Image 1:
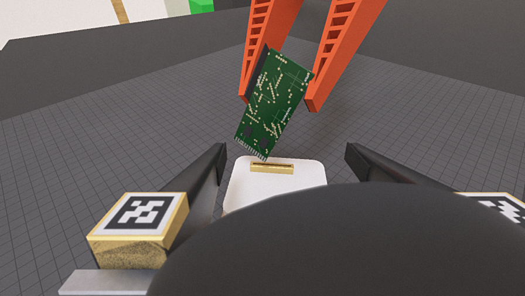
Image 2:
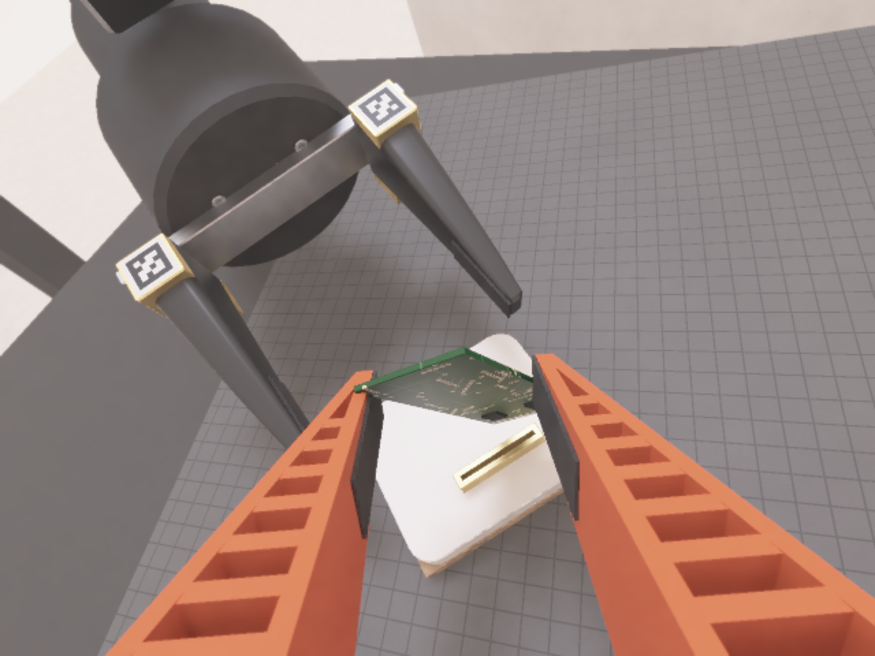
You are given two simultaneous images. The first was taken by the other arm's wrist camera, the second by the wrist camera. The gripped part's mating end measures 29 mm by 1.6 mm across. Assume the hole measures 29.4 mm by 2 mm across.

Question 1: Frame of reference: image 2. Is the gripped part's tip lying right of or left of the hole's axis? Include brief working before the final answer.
Tip at (534, 411), hole at (497, 455)
Gap along the axis ≈ 13.5 mm
Pushed straight in, it lands at (537, 425)
Its miss has a component of 47.4 px right
Scale that way ≈ 2.97 px/mm
Offset = 47.4 / 2.97 = 16.0 mm
Answer: right
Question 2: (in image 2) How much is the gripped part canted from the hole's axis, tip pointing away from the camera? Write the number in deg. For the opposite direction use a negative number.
6
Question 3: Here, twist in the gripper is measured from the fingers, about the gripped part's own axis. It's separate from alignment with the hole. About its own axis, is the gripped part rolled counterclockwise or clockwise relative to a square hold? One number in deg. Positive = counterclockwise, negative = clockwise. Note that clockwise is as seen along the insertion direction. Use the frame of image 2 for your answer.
4
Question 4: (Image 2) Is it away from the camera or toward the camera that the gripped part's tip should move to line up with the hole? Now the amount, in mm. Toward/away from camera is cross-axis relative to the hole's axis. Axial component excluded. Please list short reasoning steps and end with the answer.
Image 2: tip at (534, 411), hole at (497, 455)
Image 1: tip at (249, 150), hole at (271, 164)
Let g be the gap along the axis, d the offset away from image 2's camera, and s the offset to the right in image 2
s ≈ 15.9 mm
In image 2 it looks 6.8 mm out along the axis: 0.3 g + 0.94 d - 0.14 s = 6.8
In image 1 it looks 9.8 mm out along the axis: 0.75 g - 0.63 d + 0.19 s = 9.8
Solving: g = 13.5 mm, d = 5.3 mm
Answer: toward, 5.3 mm
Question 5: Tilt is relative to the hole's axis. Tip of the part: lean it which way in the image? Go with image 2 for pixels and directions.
Left
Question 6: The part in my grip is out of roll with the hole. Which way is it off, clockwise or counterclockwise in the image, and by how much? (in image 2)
Clockwise, by 25°.
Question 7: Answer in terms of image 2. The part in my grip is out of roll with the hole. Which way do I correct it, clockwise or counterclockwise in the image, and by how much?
Counterclockwise, by 25°.
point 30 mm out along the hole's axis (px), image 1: (273, 131)
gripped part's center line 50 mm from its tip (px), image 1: (278, 90)
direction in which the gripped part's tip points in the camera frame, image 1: [-0.37, 0.70, 0.61]
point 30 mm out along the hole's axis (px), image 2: (483, 426)
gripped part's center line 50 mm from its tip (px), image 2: (452, 385)
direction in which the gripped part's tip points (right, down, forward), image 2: [0.55, 0.25, 0.80]
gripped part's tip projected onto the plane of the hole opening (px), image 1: (249, 164)
